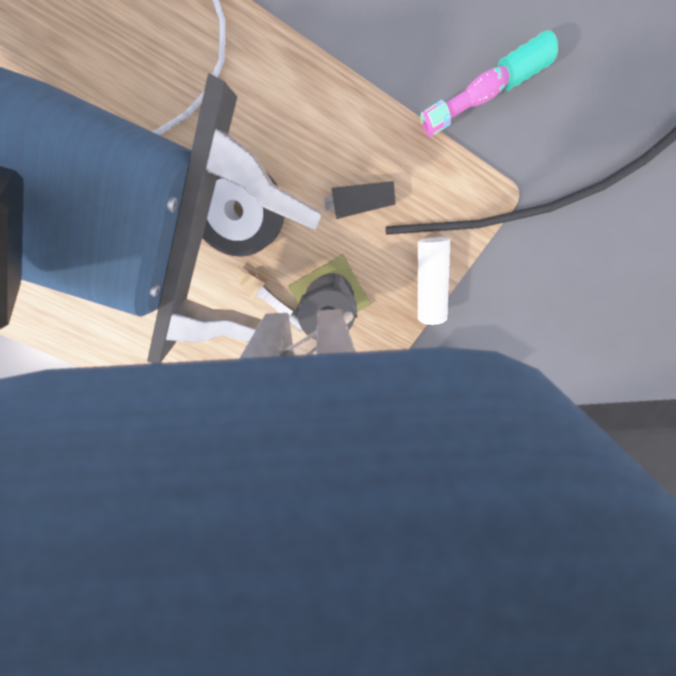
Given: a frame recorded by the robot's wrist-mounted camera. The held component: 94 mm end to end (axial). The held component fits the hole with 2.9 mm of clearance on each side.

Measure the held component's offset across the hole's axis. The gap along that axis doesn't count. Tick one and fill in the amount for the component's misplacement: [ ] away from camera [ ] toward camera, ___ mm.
Toward camera, 2 mm
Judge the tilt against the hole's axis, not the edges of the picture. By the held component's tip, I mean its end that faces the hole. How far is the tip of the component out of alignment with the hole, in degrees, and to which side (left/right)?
9 degrees, right
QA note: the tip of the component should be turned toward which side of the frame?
Left
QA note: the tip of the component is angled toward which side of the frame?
Right
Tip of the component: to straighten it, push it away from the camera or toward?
Toward
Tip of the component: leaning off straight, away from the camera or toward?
Away
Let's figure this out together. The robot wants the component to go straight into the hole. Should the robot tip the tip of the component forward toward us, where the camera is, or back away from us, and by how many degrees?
Forward toward us, 16 degrees.
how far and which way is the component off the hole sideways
10 mm right
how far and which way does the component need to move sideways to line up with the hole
10 mm left
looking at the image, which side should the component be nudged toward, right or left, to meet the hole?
left
